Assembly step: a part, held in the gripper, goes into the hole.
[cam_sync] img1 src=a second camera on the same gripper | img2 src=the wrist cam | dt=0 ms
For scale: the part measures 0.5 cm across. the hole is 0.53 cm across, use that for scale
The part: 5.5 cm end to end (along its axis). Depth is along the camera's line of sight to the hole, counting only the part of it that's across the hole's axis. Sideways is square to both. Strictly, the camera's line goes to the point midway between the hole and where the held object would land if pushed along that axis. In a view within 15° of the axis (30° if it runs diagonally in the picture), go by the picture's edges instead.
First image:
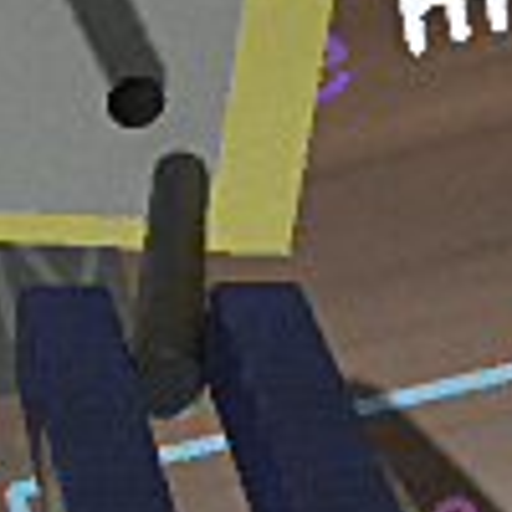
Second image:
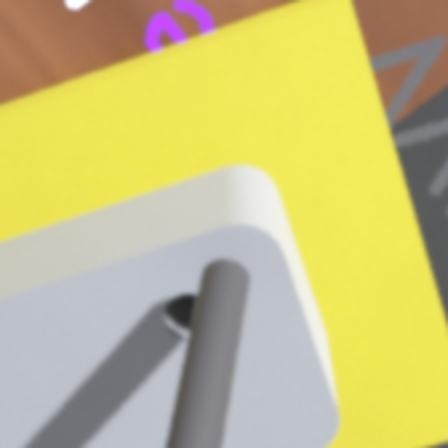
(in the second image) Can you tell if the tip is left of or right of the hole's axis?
Right

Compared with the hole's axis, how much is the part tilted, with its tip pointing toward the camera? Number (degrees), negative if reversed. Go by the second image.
16.0

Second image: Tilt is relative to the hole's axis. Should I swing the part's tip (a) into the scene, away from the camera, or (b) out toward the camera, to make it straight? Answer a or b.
a

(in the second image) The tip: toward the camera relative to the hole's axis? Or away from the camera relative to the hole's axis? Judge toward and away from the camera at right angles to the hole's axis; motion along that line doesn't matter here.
Toward

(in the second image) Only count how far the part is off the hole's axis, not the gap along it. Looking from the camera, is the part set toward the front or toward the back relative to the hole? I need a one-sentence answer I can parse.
It is set toward the front.

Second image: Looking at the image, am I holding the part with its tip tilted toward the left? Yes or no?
No
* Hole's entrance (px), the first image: (135, 102)
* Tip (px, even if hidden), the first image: (180, 176)
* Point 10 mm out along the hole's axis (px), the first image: (154, 152)
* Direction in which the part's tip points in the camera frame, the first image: [0.21, -0.20, 0.96]
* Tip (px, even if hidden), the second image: (226, 276)
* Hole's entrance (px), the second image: (188, 316)
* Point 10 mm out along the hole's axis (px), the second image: (186, 356)
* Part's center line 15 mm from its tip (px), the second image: (207, 373)
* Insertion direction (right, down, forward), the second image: [0.04, -0.44, 0.90]
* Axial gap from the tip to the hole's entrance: 3.2 mm
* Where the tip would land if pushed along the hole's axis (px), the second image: (226, 264)
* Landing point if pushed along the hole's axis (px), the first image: (174, 160)
